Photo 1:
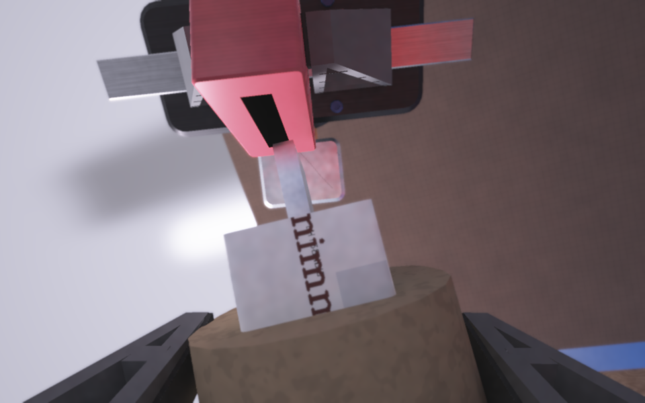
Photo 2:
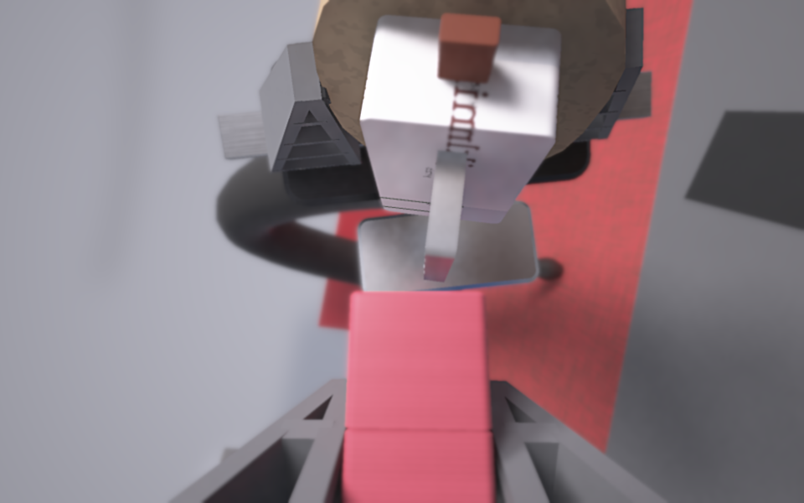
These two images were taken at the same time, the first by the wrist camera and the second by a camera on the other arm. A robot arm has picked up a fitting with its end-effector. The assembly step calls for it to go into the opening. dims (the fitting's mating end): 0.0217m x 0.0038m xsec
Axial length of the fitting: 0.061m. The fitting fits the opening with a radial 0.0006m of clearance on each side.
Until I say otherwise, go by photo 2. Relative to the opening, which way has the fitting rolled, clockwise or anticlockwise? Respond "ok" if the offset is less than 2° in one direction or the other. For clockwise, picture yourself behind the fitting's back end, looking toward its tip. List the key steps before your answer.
Across its tip, its midline runs from (424,269) to (448,272)
Matched to the opening, that would run from (424,269) to (448,272)
So it's rolled about 0°
=> ok

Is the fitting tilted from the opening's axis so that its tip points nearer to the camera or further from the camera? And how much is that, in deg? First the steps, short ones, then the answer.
Tip at (436,270)
30 mm back along its center line: (457,92)
If it were straight, that would be at (433,97)
The difference has a component of 4.9 px nearer to the camera
At about 3.88 px/mm, that's 4.9 / 3.88 = 1.3 mm
Its back end leans asin(1.3 / 30) = 2° that way, so its tip points further from the camera
=> Further, 2°

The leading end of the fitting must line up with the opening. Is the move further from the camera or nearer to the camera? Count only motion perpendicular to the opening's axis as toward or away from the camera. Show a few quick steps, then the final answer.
Photo 2: tip at (436,270), opening at (417,309)
Photo 1: tip at (290,157), opening at (270,125)
Let g be the gap along the axis, d the offset away from photo 2's camera, and s the offset to the right in photo 2
s ≈ 2.9 mm
In photo 2 it looks 5.6 mm out along the axis: 0.99 g - 0.12 d = 5.6
In photo 1 it looks 6.6 mm out along the axis: 0.91 g - 0.41 d - 0.06 s = 6.6
Solving: g = 5.0 mm, d = -5.4 mm
=> Further
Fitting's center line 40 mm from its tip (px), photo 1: (336,359)
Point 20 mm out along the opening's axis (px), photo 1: (278,229)
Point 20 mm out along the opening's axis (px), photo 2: (417,192)
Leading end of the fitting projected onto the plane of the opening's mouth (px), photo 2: (436,304)
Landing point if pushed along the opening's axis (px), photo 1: (288,134)

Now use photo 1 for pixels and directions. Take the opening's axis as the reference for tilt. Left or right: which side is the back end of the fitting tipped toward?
Right

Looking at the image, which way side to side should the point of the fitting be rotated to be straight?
Right
